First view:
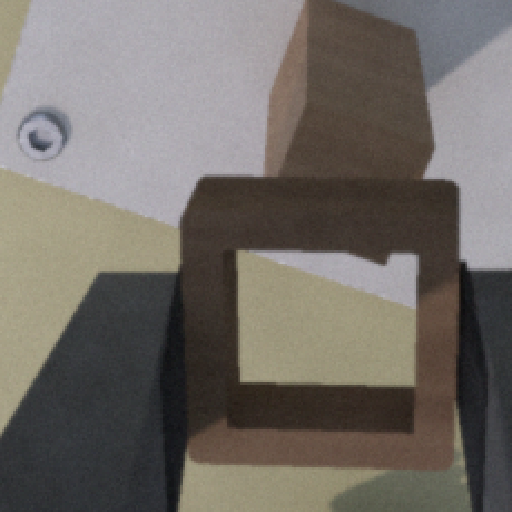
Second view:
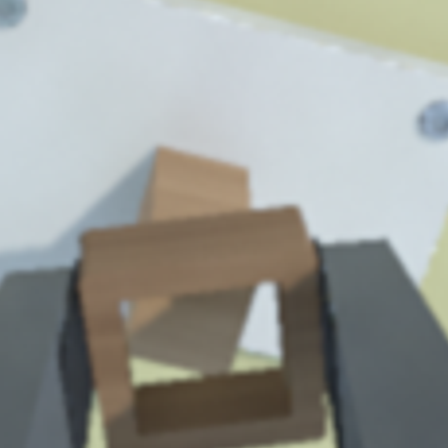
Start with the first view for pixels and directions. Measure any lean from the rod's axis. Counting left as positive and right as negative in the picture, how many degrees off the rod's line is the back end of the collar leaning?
4.1°
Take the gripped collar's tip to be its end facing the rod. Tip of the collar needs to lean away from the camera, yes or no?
No
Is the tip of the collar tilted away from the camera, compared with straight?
Yes
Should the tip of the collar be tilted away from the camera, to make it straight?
No
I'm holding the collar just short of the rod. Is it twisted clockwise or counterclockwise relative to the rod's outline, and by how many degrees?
Counterclockwise, 20.9 degrees.
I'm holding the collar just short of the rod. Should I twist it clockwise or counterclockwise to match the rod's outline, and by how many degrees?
Clockwise, 20.9 degrees.
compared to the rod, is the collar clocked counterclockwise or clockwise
counterclockwise
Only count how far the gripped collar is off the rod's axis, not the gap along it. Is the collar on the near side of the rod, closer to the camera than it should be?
No
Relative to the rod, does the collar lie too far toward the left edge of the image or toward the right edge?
It lies too far toward the left edge.
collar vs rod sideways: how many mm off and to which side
1.9 mm, left
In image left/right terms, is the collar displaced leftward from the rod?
Yes
